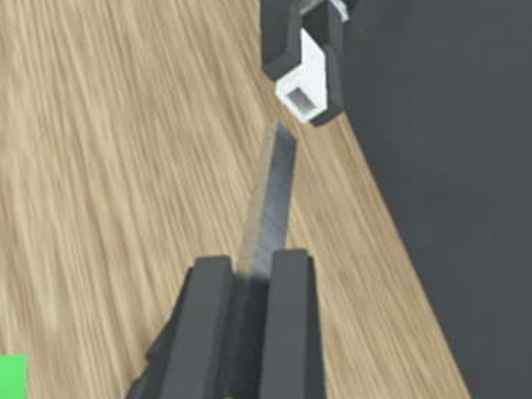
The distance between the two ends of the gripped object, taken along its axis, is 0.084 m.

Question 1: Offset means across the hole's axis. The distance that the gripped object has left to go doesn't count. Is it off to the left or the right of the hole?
left

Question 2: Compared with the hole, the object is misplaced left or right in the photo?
Left

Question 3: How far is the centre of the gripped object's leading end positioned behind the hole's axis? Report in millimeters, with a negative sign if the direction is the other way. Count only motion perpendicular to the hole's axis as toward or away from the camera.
2.4

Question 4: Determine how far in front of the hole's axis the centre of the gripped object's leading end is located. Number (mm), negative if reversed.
-2.4

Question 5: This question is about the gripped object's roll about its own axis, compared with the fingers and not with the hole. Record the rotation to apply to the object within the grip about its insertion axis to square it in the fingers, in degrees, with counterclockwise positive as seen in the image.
-31°

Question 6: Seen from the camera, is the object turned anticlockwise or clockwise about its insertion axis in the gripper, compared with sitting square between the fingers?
Anticlockwise

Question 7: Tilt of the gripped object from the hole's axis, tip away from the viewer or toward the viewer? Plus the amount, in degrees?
Toward, 2 degrees

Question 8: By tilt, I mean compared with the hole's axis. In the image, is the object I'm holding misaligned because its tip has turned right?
Yes

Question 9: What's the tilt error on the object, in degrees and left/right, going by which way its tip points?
2° right

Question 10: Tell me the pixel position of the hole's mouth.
[301, 101]

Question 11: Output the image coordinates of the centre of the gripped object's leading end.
[281, 133]

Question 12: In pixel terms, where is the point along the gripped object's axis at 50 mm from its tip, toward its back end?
[260, 262]

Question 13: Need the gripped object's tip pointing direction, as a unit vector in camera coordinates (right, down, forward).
[-0.01, -0.51, 0.86]

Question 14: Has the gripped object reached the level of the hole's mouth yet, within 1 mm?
No

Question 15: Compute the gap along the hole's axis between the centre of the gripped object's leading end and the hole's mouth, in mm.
16.1 mm

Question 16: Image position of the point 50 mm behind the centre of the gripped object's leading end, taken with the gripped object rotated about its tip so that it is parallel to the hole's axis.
[269, 257]

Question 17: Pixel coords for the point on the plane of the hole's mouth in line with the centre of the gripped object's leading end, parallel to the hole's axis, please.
[283, 106]
